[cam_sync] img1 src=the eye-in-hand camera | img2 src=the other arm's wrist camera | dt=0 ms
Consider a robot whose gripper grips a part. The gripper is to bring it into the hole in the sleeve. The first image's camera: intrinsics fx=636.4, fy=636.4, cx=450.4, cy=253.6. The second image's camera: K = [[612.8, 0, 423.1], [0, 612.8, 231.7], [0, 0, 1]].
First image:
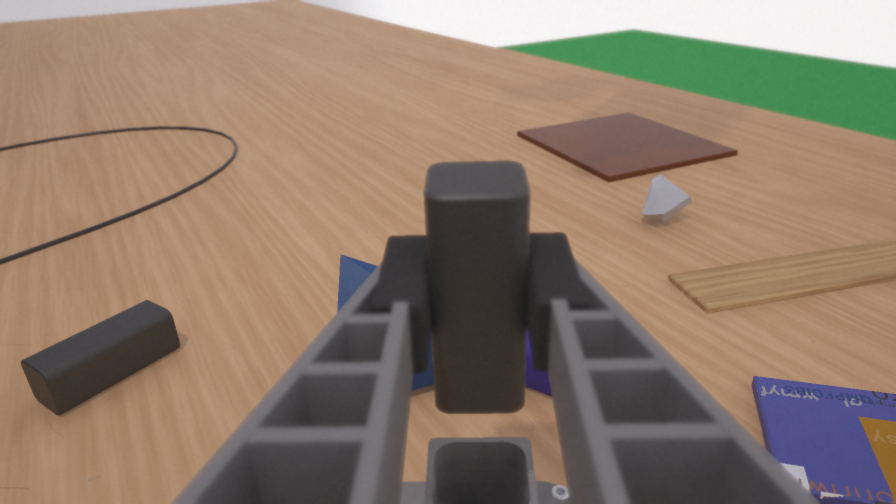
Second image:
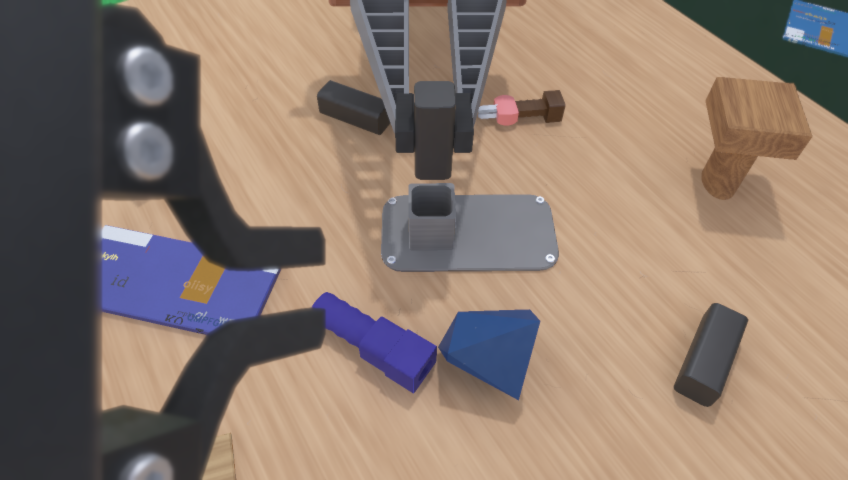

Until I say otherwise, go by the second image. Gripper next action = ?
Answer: It's lined up and straight, so guide it straight in.

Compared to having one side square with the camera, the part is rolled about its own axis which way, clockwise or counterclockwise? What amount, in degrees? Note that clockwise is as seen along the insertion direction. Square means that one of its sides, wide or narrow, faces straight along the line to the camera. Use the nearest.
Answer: Counterclockwise, 3 degrees
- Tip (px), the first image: (479, 385)
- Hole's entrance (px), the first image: (480, 476)
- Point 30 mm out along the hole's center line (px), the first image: (478, 359)
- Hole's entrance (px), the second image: (431, 200)
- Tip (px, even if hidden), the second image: (432, 166)
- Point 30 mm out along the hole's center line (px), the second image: (433, 157)
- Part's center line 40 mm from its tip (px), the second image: (434, 98)
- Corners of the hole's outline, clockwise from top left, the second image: (411, 185), (451, 185), (453, 216), (411, 216)
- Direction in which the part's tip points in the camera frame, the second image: [-0.01, 0.61, 0.79]
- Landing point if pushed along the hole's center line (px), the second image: (431, 200)
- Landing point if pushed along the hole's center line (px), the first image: (480, 476)
